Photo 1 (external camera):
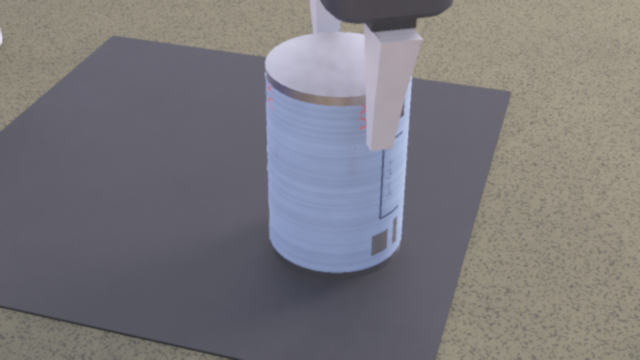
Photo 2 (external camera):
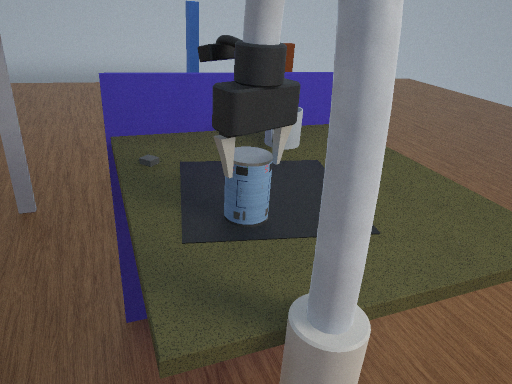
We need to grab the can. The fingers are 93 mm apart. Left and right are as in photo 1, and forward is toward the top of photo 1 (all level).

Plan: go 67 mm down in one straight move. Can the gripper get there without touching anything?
No.
